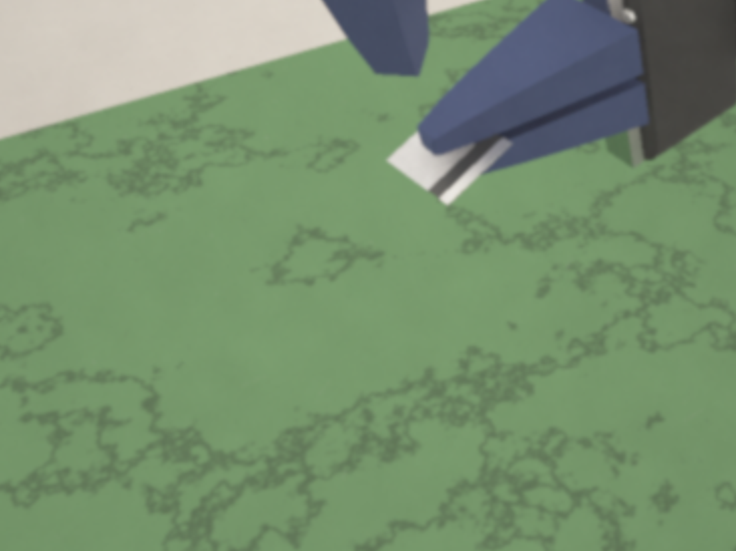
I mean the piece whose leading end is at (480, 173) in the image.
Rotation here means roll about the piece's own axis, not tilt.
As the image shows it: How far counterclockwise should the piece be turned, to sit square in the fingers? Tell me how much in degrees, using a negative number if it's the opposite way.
-13
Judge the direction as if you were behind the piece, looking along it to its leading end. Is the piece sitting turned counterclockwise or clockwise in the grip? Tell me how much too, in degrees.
13° clockwise
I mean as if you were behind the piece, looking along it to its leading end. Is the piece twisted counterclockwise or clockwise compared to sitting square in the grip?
Clockwise
